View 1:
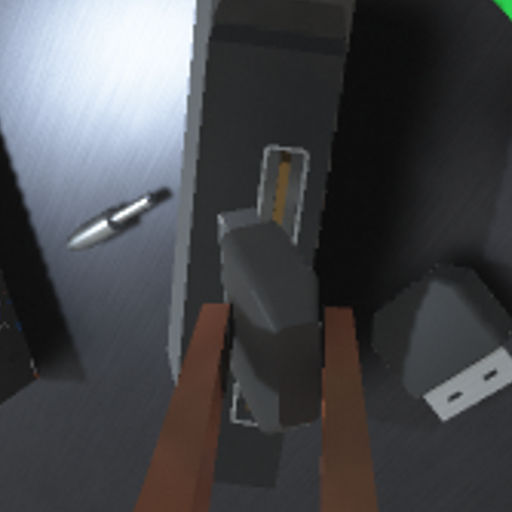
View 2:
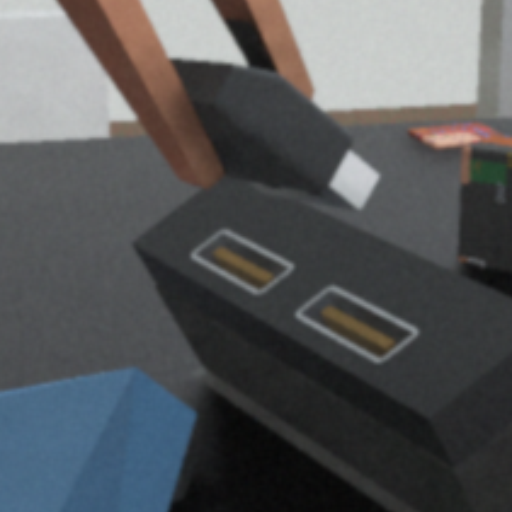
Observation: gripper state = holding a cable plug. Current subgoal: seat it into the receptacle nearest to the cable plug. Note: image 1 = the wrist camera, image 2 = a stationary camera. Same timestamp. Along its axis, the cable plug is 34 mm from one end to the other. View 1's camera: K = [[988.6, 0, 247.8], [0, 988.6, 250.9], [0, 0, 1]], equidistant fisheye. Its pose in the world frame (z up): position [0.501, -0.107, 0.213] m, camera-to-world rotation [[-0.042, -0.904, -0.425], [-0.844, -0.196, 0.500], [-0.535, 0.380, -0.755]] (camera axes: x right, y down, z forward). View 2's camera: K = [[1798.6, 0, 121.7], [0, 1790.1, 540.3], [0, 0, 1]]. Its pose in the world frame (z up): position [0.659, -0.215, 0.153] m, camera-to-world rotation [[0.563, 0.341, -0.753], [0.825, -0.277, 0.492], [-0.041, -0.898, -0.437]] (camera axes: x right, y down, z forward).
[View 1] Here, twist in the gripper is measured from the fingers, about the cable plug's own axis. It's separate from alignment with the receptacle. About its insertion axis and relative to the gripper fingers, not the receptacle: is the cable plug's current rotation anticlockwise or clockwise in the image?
anticlockwise

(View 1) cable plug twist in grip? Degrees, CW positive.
-3°

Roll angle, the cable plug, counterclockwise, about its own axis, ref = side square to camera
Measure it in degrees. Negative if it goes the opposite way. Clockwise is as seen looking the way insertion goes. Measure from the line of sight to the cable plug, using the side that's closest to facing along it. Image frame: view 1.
-22

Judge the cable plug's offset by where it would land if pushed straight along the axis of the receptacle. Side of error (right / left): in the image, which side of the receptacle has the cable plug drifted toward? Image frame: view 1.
Left

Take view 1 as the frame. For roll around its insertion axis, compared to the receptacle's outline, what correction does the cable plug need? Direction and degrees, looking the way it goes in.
Clockwise 9°

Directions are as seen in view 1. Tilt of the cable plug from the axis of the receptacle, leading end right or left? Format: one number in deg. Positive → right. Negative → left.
-21

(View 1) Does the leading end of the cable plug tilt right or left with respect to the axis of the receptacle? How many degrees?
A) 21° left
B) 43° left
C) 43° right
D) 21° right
A

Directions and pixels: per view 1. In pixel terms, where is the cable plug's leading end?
(240, 275)

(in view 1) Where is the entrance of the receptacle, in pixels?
(278, 212)

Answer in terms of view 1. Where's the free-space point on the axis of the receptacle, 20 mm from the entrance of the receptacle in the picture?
(274, 257)

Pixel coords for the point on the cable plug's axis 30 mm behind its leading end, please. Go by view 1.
(290, 362)

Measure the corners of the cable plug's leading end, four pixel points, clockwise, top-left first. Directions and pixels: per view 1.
(217, 213), (254, 206), (261, 331), (227, 339)

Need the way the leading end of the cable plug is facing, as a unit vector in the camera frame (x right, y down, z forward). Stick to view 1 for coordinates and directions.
[-0.30, -0.48, 0.82]

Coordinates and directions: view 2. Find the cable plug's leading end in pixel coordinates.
(319, 184)

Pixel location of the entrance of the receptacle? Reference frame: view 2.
(354, 323)

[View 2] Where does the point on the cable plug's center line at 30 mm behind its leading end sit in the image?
(205, 93)

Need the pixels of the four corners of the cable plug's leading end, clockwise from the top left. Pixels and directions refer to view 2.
(281, 159), (381, 175), (360, 212), (262, 193)

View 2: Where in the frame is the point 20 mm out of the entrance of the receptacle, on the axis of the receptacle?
(310, 240)

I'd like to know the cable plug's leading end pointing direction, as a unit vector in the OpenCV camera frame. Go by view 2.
[0.71, 0.40, 0.58]

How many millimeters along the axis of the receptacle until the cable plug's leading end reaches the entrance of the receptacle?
27.8 mm

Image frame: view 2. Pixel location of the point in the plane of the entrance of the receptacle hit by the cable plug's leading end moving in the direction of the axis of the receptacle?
(379, 302)

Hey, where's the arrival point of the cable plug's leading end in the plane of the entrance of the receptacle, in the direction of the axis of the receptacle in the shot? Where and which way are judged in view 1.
(249, 210)

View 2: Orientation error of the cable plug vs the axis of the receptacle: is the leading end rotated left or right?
Right
